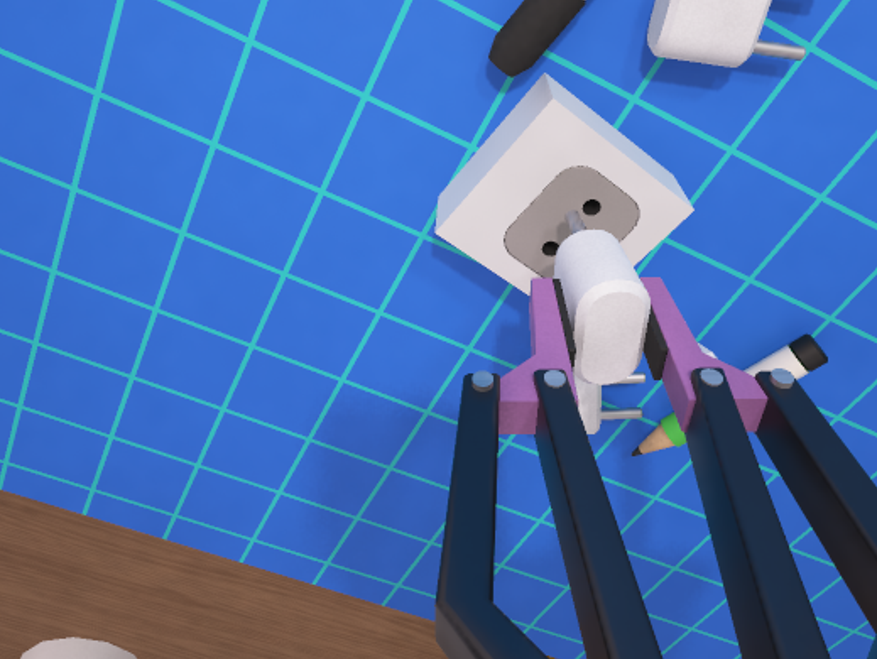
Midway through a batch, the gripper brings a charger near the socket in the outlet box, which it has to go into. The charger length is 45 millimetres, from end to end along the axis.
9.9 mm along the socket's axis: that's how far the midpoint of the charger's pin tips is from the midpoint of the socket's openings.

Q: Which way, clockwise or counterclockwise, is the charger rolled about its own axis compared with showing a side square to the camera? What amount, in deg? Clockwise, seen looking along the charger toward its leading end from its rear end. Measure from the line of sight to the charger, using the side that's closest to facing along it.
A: Clockwise, 24.9°
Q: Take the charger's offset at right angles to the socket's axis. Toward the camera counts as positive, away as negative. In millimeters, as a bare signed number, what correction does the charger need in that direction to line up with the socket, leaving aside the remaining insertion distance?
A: -1.1
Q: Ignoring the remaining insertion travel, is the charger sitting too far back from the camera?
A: No.
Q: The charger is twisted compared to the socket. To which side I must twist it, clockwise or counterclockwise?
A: Clockwise
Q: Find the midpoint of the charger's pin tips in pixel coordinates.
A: (569, 243)
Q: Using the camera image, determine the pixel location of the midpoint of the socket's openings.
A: (570, 228)
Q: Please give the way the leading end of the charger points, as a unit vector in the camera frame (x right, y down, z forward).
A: [-0.09, -0.48, 0.87]
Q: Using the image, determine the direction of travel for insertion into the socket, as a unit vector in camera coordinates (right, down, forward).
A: [0.01, -0.48, 0.88]
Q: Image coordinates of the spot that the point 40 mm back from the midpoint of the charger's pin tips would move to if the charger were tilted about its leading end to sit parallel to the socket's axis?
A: (589, 326)
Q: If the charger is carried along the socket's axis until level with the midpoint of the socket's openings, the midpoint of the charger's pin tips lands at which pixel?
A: (565, 226)
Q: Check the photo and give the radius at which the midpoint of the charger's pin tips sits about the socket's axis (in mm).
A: 1.9 mm
